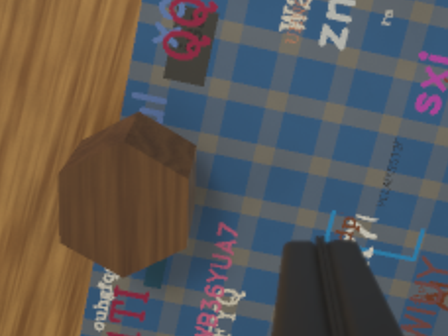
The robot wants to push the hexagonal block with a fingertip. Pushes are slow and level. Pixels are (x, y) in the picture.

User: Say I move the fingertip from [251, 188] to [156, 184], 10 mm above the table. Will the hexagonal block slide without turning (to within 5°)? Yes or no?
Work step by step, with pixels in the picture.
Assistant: In the picture, it goes mostly left.
The center of mass is at [131, 191]. Projected to the push's height, it's at [135, 182].
The push's line passes through the center of mass.
Pushing left, through the center of mass, slides it with almost no turn.
Answer: Yes
